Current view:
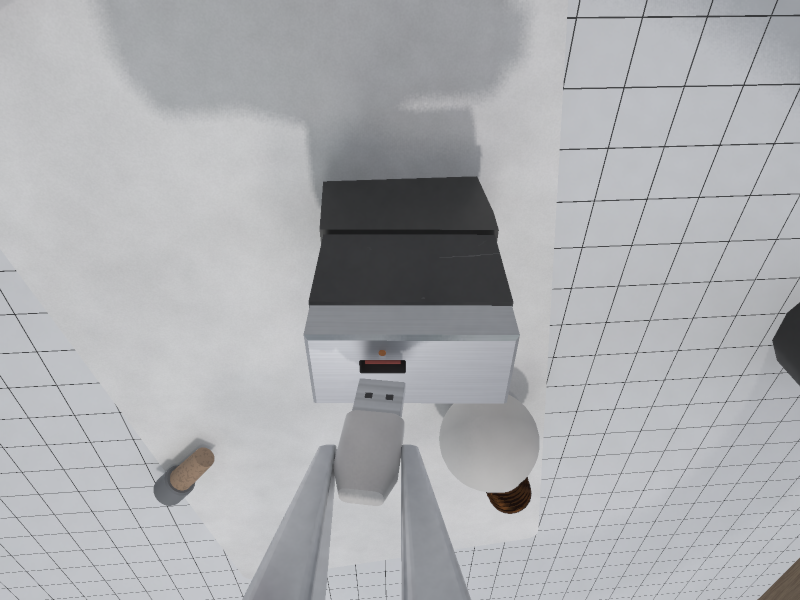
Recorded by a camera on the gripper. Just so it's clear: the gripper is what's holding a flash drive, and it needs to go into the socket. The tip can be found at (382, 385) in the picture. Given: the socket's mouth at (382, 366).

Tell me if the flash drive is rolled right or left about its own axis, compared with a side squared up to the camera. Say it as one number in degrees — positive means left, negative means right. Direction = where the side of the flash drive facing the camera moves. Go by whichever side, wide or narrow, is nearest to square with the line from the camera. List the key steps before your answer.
Across its tip, its midline runs from (360, 383) to (405, 387)
Square to the camera, that would run from (360, 381) to (405, 389)
So it's rolled about 9° left
Answer: 9
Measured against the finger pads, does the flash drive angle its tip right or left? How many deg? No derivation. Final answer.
right, 7°
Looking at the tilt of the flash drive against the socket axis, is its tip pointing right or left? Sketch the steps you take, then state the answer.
Tip at (382, 385)
30 mm back along its center line: (362, 488)
If it were straight, that would be at (379, 489)
The difference has a component of 16.5 px left
At about 4.62 px/mm, that's 16.5 / 4.62 = 3.6 mm
Its tail end leans asin(3.6 / 30) = 7° that way, so its tip points right
Answer: right
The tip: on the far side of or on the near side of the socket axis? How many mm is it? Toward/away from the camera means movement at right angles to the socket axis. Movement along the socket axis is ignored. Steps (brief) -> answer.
Tip at (382, 385), socket at (382, 366)
Gap along the axis ≈ 7.1 mm
Pushed straight in, it lands at (383, 366)
Its miss has a component of 0.8 px to the near side
Scale that way ≈ 2.58 px/mm
Offset = 0.8 / 2.58 = 0.3 mm
Answer: near side, 0.3 mm
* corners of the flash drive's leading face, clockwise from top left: (359, 377), (405, 381), (405, 393), (360, 389)
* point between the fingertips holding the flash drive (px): (368, 449)
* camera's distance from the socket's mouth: 14.3 cm
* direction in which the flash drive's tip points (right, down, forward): [0.12, -0.61, 0.78]
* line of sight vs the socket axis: 46°
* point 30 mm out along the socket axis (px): (379, 461)
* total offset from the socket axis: 0.4 mm
